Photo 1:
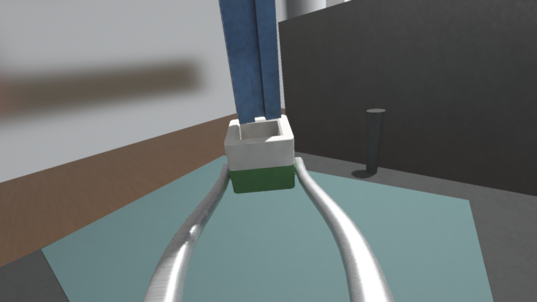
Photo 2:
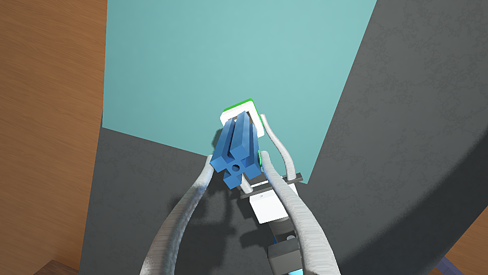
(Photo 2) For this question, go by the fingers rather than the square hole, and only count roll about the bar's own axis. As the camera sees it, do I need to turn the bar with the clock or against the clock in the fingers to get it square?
with

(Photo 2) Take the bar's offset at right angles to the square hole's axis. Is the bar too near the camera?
Yes

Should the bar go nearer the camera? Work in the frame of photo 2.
No

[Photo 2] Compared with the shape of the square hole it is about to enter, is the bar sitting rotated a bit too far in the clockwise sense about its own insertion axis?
No

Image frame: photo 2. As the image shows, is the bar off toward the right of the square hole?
No
